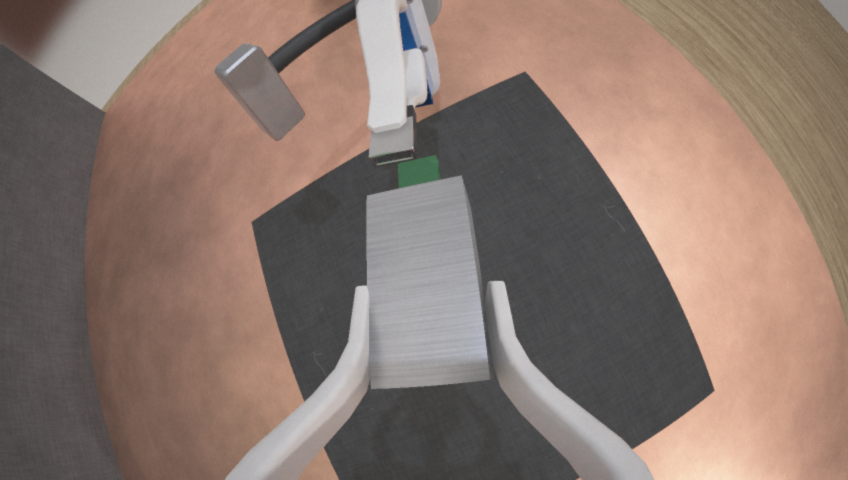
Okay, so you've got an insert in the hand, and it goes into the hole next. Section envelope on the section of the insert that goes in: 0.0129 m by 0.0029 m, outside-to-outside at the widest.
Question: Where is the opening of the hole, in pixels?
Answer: (393, 158)
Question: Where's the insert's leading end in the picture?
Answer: (417, 161)
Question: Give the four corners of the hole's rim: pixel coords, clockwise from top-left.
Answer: (374, 159), (409, 152), (412, 157), (377, 164)
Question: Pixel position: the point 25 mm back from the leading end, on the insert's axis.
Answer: (423, 229)
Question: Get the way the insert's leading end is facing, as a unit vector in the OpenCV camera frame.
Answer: [-0.08, -0.90, 0.42]
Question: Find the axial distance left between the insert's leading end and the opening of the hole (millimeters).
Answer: 7.6
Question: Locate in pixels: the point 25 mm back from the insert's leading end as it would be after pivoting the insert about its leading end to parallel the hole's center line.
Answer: (419, 228)
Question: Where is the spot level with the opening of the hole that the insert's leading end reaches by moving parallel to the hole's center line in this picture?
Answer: (417, 144)
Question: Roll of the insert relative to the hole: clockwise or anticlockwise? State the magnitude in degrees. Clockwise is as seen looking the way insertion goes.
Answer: 1° anticlockwise
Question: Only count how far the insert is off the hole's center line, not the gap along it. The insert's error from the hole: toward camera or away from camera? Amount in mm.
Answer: Toward camera, 7.3 mm.
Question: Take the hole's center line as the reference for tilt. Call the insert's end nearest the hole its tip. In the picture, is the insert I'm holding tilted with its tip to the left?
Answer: Yes
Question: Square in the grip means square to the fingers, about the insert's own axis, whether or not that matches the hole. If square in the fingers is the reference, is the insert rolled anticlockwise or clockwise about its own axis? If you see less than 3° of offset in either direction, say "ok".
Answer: Anticlockwise
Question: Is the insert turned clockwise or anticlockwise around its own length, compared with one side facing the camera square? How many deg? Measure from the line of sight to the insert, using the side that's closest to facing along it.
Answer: 12° anticlockwise
